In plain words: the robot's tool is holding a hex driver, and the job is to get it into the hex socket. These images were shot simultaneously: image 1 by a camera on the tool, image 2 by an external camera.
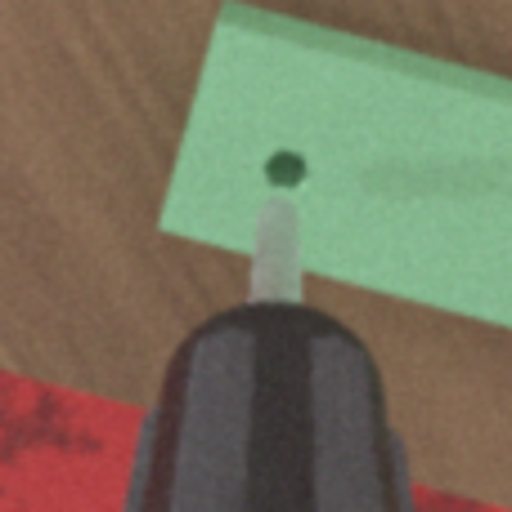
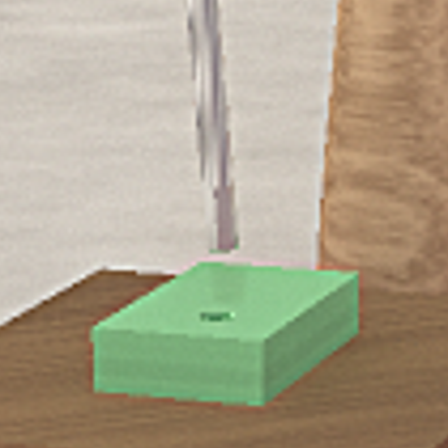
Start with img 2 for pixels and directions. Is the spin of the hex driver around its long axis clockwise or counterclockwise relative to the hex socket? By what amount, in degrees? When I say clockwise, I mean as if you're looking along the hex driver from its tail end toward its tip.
Hard to tell from this view: probably between 19 degrees clockwise and 9 degrees counterclockwise. I'd look again from closer, or from another side.
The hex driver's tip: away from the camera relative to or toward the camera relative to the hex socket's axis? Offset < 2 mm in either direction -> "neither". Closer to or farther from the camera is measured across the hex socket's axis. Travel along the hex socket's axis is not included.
neither
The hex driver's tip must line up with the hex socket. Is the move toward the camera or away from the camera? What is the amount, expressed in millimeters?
0 mm
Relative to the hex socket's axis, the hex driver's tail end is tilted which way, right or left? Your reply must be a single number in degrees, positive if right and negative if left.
-4
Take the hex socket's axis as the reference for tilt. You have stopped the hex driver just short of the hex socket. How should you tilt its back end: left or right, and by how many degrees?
Right, 4°
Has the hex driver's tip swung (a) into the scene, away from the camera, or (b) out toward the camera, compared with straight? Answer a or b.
b
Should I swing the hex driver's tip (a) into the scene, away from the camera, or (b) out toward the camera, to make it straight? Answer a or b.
a
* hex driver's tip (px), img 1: (277, 215)
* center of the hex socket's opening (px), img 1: (285, 171)
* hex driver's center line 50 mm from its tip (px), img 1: (272, 405)
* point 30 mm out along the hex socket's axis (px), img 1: (270, 278)
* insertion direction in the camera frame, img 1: [0.06, -0.32, 0.95]
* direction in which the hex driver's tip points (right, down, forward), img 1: [0.01, -0.24, 0.97]
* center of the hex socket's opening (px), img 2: (217, 316)
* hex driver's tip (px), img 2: (223, 249)
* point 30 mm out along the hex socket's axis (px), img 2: (215, 127)
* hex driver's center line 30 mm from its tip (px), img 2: (207, 58)
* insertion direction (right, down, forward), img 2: [0.01, 0.98, 0.19]
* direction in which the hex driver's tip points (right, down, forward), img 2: [0.09, 0.99, 0.13]
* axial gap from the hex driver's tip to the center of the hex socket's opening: 11 mm
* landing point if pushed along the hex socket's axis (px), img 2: (224, 316)
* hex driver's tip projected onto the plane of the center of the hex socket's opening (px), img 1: (282, 179)
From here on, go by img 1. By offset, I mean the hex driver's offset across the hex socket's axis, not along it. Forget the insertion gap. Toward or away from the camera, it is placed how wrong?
Too far away from the camera
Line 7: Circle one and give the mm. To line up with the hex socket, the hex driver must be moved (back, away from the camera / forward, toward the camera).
Forward, toward the camera, 1 mm
